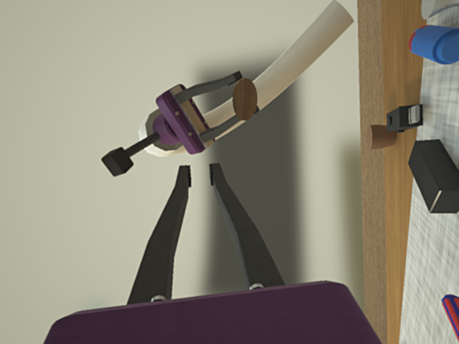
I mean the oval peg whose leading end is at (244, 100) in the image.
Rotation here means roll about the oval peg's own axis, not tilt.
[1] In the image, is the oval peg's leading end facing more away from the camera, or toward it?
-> Toward
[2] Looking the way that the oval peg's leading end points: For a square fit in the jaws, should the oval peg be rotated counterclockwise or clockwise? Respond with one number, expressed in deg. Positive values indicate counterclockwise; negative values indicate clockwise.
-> -30
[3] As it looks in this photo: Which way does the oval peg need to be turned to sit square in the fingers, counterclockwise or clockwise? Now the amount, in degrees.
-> 30° counterclockwise
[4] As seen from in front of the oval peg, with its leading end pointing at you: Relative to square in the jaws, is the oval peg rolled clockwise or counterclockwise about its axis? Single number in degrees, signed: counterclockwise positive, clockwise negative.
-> -30
